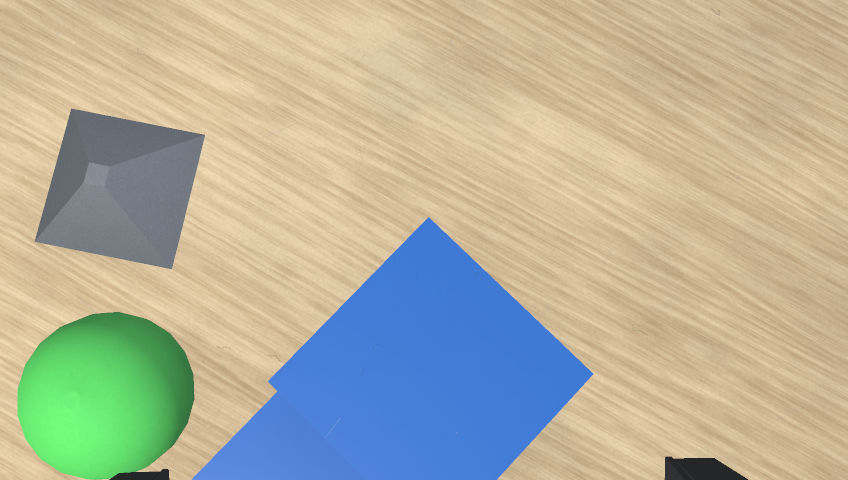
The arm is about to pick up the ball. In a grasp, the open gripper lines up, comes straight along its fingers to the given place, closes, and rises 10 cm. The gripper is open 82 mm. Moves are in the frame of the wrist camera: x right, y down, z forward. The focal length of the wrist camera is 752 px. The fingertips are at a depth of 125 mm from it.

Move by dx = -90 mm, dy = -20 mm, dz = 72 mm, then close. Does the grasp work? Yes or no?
No
